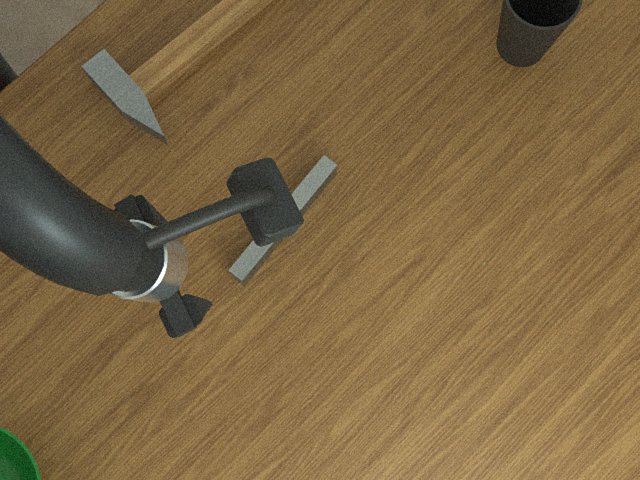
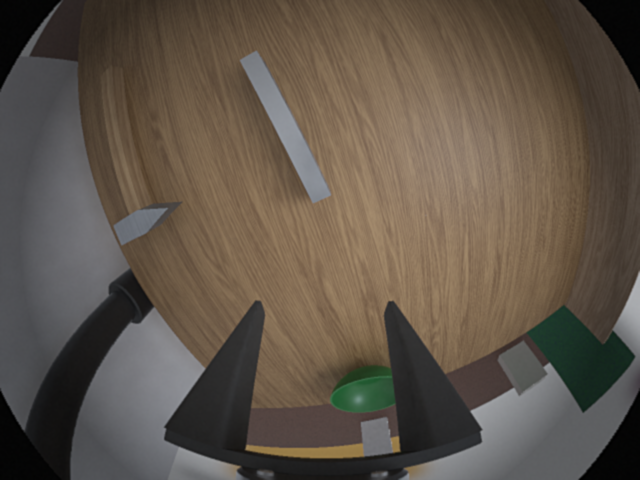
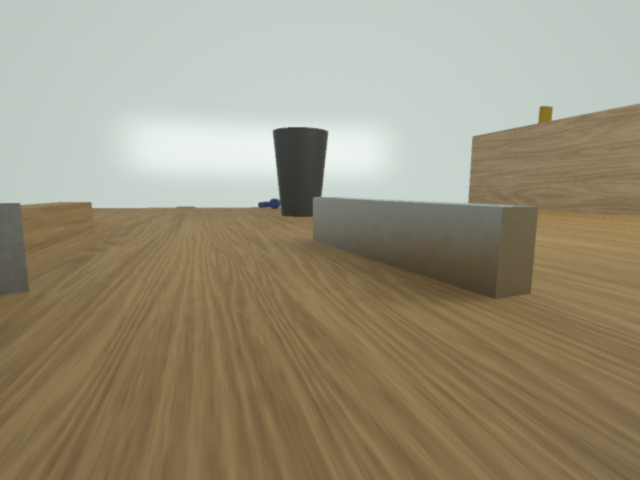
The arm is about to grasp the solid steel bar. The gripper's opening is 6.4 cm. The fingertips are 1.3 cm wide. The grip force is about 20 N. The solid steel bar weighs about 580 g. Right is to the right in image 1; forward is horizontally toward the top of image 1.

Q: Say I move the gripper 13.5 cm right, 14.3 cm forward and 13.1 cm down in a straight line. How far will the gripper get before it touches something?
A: About 22.6 cm
